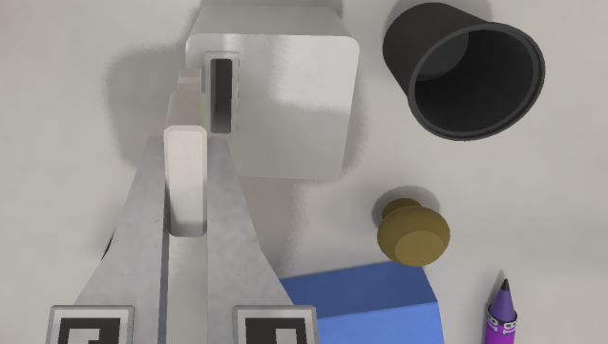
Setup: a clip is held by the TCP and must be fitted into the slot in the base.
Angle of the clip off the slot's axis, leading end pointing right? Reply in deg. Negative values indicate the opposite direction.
-5
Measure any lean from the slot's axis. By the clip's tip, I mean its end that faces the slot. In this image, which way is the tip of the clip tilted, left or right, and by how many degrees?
Left, 5 degrees
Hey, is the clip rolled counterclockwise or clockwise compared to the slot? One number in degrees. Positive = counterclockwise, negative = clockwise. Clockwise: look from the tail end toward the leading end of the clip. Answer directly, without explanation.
0
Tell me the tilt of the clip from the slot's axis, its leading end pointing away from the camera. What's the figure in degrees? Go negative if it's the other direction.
+1
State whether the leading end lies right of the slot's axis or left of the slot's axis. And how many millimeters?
left, 10 mm
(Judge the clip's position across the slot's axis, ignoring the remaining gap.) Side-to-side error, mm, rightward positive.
-10 mm
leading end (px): (191, 104)
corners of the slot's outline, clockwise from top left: (210, 58), (232, 58), (230, 133), (210, 133)
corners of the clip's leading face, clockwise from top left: (179, 68), (201, 68), (201, 137), (181, 137)
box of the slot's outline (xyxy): [210, 58, 232, 133]
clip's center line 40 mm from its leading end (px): (187, 167)
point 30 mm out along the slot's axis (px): (214, 137)
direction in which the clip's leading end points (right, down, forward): [0.00, -0.43, 0.90]
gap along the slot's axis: 9 mm
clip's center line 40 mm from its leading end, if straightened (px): (172, 167)
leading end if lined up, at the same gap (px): (219, 107)
